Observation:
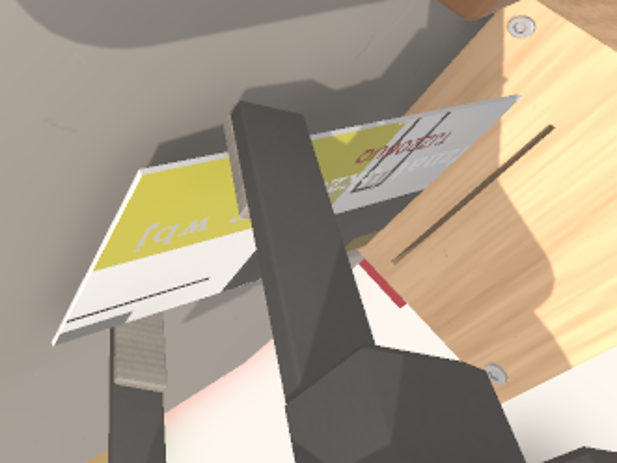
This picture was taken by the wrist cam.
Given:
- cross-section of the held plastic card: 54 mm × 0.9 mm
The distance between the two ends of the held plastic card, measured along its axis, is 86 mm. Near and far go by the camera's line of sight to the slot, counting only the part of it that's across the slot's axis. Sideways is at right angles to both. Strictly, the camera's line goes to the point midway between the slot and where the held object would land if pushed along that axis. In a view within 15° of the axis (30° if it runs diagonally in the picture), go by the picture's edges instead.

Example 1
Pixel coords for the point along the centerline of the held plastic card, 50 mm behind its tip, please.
[258, 227]

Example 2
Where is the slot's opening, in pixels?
[462, 203]

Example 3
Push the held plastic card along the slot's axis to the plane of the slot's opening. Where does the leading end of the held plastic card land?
[455, 165]

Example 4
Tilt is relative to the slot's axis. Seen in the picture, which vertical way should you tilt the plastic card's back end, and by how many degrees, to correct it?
Down, 9.0°

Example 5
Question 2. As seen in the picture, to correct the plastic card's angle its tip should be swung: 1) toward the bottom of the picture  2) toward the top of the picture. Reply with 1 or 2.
2

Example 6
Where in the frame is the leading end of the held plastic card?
[431, 179]

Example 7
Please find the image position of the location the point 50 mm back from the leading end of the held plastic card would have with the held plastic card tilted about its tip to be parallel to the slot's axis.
[287, 263]

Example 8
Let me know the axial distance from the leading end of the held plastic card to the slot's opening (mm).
10.7 mm

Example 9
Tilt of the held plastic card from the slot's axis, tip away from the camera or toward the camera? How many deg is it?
toward, 1.6°

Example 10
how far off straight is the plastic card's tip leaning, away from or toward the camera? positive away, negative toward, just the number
-1.6°
